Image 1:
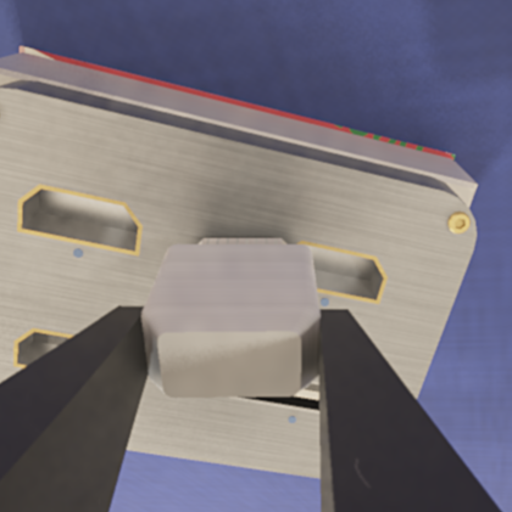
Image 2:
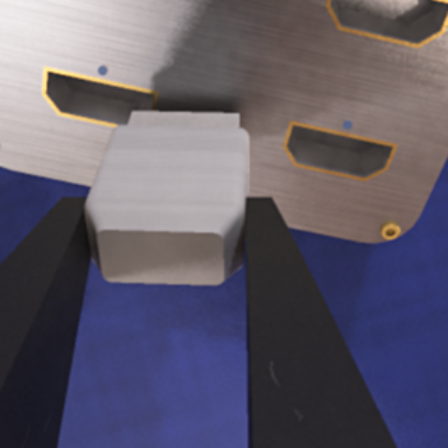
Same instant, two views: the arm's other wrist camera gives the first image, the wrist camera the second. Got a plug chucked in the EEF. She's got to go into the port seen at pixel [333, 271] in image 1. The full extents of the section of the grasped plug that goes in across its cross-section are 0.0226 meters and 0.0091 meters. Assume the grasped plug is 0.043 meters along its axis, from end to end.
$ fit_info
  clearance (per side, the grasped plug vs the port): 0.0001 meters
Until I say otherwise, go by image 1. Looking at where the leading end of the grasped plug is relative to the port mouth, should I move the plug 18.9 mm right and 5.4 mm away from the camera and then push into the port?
Not yet. Turn the plug 13° clockwise, as seen from its tail end. Then make that move, and slide it straight in.
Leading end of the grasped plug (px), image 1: (243, 258)
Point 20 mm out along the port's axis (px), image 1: (341, 312)
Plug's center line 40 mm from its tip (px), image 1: (232, 356)
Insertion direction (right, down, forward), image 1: [-0.07, -0.48, 0.87]
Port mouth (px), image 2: (98, 101)
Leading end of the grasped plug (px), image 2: (186, 130)
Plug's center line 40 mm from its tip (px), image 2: (163, 247)
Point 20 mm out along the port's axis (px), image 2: (78, 149)
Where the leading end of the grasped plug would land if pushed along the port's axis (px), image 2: (188, 122)
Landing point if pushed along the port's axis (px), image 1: (244, 252)
